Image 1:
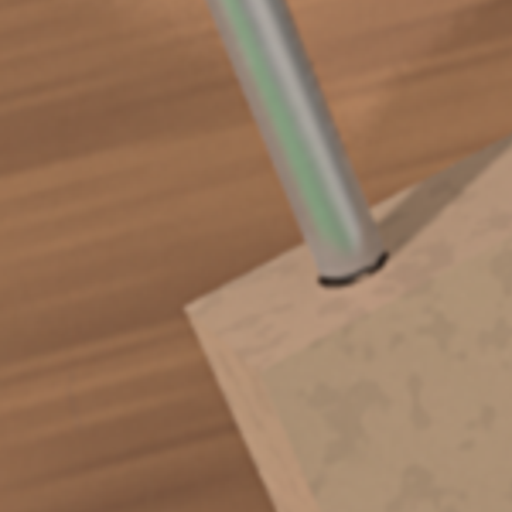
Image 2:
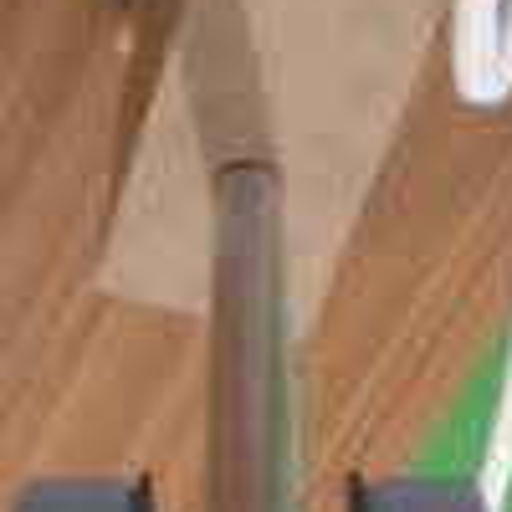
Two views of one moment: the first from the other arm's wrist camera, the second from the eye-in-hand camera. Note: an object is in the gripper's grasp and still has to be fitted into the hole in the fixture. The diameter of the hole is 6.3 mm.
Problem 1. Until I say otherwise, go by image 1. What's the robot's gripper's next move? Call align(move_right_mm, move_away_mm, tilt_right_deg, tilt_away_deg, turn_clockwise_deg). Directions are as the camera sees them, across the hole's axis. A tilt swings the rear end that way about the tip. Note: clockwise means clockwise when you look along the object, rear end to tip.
align(-0.1, 0.0, 0, 0, 0)
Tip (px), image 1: [354, 266]
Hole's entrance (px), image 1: [353, 268]
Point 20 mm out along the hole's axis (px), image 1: [263, 47]
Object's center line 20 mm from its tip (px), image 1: [264, 45]
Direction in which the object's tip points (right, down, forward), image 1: [0.34, 0.80, 0.50]
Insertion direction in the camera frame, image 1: [0.34, 0.79, 0.50]
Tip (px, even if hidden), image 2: [249, 193]
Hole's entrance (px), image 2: [248, 193]
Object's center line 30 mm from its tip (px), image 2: [249, 425]
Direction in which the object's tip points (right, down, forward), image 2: [0.00, -0.62, 0.78]
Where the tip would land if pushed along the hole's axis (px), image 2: [249, 192]
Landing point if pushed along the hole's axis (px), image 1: [355, 268]
